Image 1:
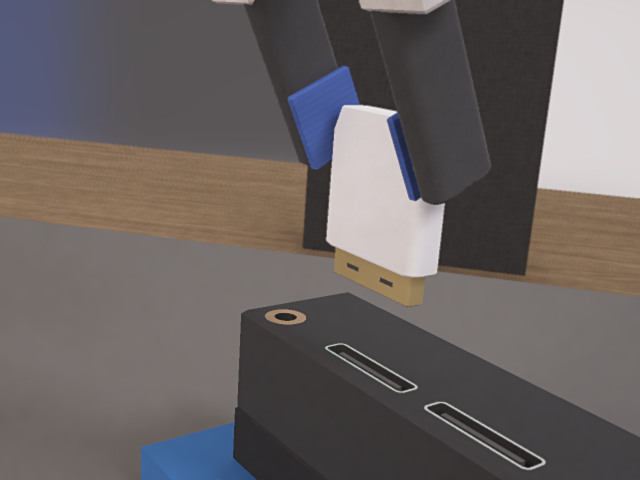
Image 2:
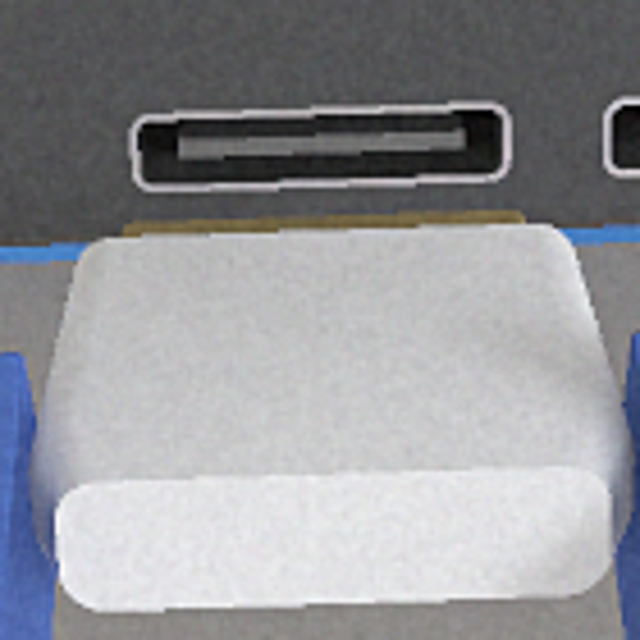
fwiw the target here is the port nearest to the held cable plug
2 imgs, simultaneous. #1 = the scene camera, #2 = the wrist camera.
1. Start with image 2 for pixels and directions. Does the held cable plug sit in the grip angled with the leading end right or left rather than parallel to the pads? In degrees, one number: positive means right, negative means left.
0

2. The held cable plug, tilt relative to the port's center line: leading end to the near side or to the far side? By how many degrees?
0 degrees

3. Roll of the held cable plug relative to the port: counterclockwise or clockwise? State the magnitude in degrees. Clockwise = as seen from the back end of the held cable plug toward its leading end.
0 degrees
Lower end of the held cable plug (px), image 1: [375, 287]
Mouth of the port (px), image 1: [369, 366]
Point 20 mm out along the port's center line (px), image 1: [375, 294]
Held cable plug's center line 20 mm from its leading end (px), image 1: [382, 210]
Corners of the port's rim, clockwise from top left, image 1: [325, 347], [342, 343], [417, 387], [399, 392]
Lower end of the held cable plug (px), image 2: [324, 247]
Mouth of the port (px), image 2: [321, 147]
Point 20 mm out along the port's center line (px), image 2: [324, 236]
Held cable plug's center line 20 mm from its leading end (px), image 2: [327, 360]
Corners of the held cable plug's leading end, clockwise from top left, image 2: [120, 221], [525, 208], [525, 272], [125, 285]
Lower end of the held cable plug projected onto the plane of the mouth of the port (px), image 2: [320, 149]
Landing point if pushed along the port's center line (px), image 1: [368, 366]
